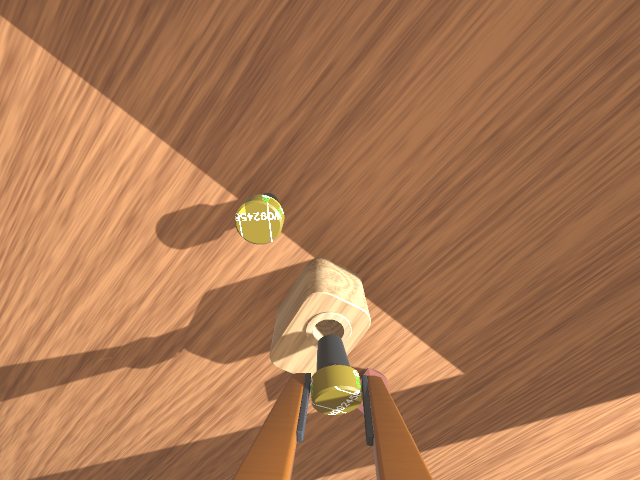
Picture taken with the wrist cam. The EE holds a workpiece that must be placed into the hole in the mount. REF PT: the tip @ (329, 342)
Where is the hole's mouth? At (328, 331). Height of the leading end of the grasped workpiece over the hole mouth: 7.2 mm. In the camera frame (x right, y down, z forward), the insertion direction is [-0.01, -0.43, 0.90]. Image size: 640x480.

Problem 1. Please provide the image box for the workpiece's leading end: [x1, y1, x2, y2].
[317, 334, 342, 350]

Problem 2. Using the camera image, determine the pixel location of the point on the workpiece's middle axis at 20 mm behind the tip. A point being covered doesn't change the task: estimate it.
(334, 378)

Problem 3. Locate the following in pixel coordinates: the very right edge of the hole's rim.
(344, 331)

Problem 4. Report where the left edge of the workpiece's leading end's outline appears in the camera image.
(317, 344)

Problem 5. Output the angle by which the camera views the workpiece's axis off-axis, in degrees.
52.8

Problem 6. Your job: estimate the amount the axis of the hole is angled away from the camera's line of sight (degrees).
41.3

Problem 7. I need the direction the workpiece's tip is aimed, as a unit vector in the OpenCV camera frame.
[-0.09, -0.57, 0.82]

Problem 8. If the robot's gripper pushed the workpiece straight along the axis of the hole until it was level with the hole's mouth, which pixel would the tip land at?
(329, 333)

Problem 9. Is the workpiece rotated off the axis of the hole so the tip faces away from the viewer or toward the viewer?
toward

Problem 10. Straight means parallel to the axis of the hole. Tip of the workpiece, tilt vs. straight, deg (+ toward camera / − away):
9.5°

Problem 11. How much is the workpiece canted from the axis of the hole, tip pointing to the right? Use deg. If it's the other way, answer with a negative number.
-3.9

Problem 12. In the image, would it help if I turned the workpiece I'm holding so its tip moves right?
Yes

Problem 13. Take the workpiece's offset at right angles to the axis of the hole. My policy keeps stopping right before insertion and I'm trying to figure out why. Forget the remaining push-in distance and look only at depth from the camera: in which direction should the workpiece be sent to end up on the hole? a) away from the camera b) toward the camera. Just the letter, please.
b

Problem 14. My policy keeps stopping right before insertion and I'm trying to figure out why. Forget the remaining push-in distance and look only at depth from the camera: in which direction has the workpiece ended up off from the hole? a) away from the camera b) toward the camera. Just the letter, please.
a
